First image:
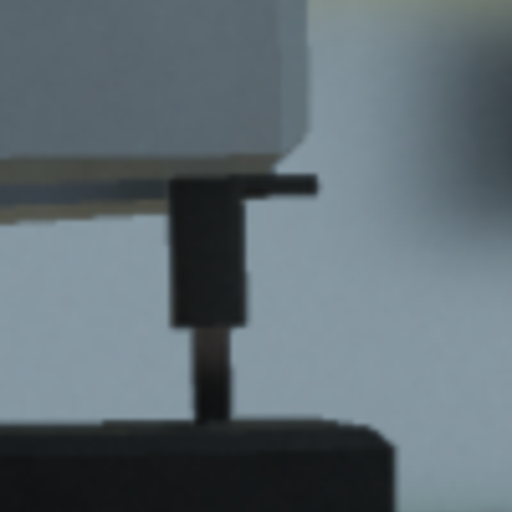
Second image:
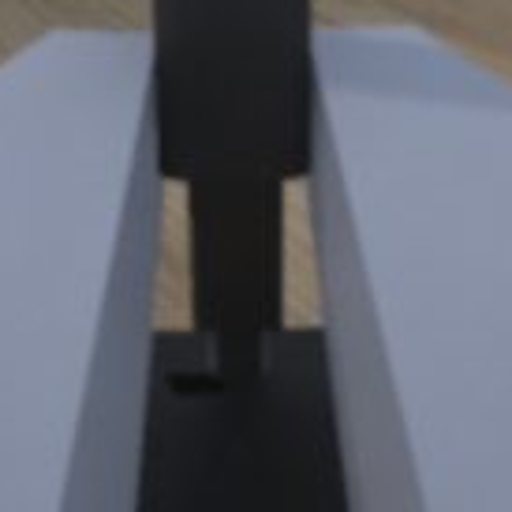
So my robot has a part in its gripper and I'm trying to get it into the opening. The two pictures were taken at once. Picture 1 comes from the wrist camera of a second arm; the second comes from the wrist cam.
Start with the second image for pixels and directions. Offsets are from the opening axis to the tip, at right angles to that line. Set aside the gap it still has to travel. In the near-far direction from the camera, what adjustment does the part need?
Move it nearer the camera.
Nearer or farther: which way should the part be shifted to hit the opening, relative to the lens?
Nearer
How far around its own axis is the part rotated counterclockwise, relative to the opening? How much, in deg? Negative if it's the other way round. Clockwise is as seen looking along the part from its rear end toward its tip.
0.0
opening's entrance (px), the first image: (185, 422)
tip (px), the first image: (211, 420)
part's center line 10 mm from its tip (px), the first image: (205, 226)
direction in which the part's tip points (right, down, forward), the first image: [0.03, 0.97, -0.23]
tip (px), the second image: (238, 372)
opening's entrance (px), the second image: (198, 383)
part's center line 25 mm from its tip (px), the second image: (232, 43)
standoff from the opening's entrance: 0.2 mm
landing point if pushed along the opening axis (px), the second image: (239, 374)
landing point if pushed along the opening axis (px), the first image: (211, 423)
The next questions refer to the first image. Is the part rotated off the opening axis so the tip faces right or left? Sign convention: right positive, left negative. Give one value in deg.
0.7
